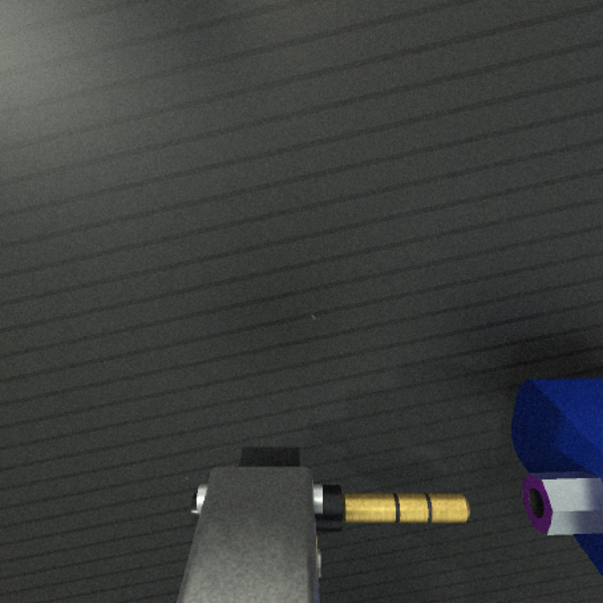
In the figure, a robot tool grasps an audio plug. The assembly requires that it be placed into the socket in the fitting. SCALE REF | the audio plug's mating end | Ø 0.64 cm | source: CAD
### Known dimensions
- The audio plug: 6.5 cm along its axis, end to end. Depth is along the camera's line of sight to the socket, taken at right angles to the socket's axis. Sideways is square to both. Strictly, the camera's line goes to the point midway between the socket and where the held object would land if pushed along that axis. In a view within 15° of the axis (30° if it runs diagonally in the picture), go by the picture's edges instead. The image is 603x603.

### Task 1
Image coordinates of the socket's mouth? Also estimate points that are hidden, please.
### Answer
(536, 502)

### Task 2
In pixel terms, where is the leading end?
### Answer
(466, 507)

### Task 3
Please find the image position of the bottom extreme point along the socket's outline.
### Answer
(539, 518)

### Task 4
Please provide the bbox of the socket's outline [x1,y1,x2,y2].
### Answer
[528, 487, 544, 518]

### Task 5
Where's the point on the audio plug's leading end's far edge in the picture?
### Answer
(463, 508)

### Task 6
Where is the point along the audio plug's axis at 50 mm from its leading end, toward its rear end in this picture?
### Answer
(256, 507)

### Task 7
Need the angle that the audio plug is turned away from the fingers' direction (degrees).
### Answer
90 degrees

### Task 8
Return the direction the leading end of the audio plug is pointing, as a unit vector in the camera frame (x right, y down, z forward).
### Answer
[1.00, 0.00, 0.00]

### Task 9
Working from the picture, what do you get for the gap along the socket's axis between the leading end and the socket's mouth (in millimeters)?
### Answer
15.9 mm

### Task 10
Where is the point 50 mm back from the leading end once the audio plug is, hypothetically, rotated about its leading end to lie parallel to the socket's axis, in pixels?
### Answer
(256, 514)

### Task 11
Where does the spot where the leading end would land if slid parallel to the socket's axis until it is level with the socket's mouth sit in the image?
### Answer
(532, 505)

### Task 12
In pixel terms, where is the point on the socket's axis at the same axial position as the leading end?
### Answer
(469, 505)

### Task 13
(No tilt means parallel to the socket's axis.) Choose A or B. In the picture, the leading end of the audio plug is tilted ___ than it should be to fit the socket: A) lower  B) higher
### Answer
A

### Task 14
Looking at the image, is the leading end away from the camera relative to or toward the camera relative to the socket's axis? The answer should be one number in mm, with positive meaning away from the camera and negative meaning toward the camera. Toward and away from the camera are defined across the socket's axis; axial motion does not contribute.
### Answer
+2.3

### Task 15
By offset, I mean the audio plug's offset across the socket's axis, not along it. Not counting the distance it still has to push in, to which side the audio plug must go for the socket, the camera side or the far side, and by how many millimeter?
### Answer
To the camera side, 2.3 mm.

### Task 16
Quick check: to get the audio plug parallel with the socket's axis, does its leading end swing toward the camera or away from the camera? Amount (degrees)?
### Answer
Away, 1 degree

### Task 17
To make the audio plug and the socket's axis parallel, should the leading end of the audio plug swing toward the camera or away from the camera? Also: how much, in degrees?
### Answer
Away, 1 degree

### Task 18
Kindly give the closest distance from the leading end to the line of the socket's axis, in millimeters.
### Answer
2.4 mm
